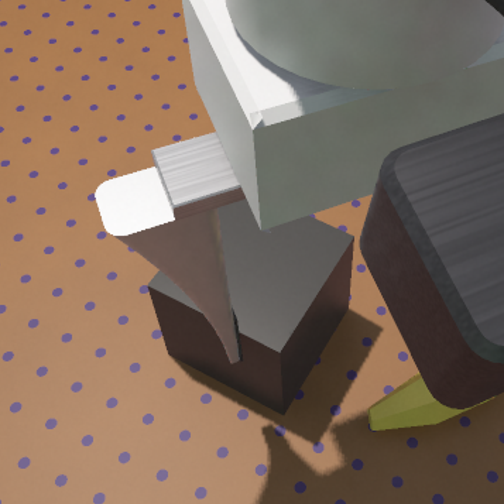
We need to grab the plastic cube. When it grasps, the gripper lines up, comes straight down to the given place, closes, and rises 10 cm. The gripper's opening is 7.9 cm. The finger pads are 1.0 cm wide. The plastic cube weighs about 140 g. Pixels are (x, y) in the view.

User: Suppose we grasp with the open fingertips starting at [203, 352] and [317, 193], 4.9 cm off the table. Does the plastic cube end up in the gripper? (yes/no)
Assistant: yes
